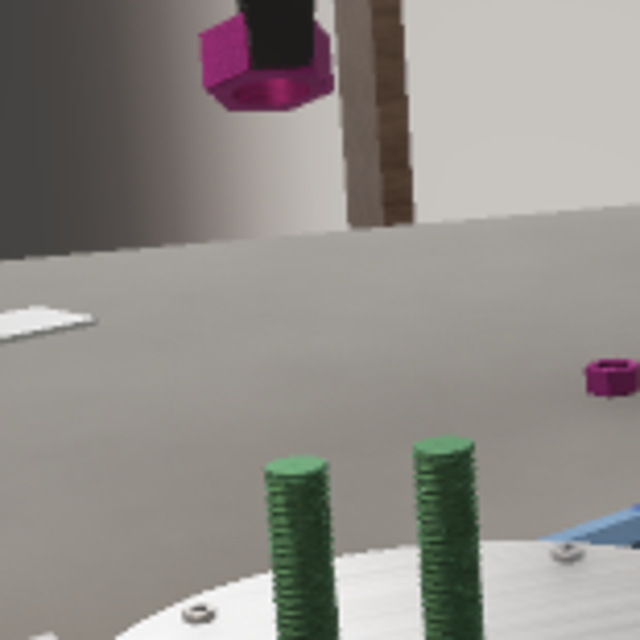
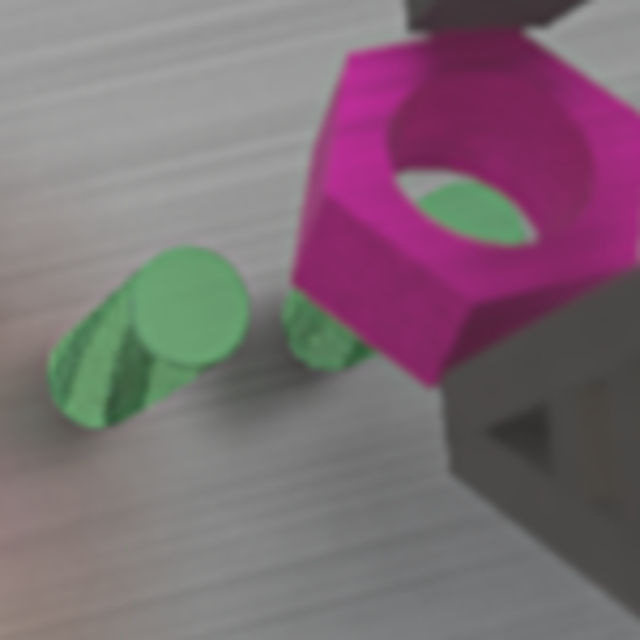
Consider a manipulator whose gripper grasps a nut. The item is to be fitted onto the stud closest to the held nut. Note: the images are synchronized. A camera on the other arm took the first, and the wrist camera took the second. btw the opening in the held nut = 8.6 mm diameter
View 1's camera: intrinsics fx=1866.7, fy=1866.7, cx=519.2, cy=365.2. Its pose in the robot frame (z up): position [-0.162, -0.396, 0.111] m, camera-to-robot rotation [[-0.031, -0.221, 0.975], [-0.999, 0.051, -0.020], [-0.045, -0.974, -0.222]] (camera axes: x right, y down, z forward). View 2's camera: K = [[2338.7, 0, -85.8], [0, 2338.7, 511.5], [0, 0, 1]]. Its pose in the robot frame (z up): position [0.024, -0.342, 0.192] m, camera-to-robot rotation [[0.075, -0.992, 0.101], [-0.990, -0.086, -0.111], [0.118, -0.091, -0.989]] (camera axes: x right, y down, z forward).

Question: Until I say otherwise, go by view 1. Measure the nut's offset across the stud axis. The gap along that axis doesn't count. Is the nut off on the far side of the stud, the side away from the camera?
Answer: No
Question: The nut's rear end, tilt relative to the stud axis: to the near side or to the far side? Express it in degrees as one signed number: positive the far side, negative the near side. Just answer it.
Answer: 24
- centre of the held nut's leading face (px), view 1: (270, 92)
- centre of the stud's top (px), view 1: (295, 464)
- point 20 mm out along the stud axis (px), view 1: (283, 299)
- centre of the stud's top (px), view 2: (190, 306)
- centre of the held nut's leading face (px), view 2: (444, 252)
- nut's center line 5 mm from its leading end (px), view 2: (478, 182)
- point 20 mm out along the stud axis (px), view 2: (278, 240)
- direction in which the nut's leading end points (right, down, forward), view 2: [-0.08, 0.48, 0.87]
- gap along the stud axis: 44.4 mm
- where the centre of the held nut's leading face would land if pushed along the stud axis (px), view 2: (198, 396)
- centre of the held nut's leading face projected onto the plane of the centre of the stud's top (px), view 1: (298, 477)
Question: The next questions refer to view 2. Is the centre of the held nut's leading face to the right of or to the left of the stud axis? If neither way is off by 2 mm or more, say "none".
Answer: none
